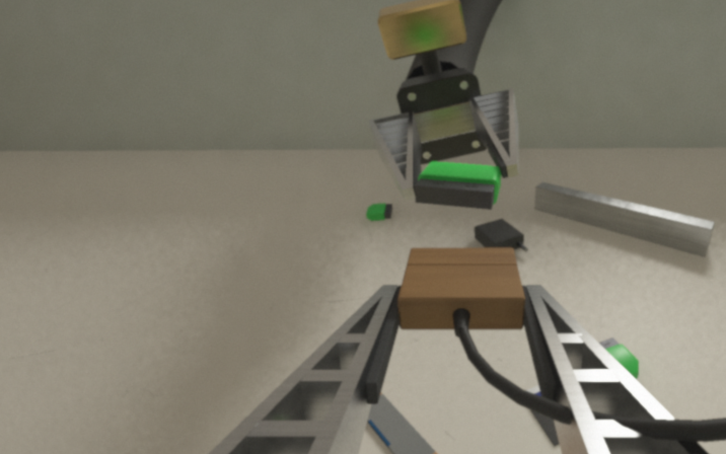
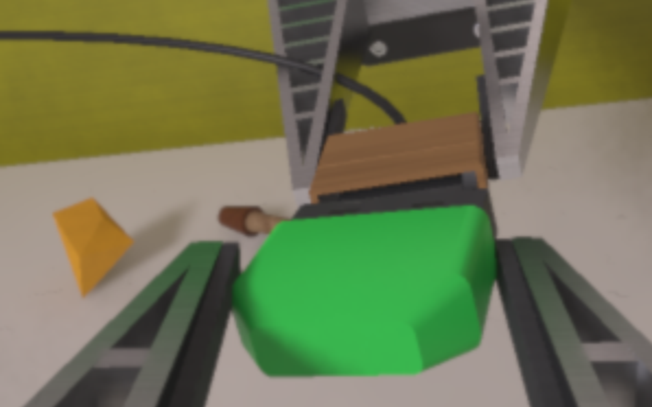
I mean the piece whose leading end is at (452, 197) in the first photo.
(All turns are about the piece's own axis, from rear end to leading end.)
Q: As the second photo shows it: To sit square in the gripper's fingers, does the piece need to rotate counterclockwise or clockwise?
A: clockwise

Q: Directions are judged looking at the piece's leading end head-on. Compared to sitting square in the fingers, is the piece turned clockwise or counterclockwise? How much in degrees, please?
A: clockwise, 13 deg

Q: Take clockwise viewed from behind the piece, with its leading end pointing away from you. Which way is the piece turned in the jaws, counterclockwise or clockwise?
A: counterclockwise
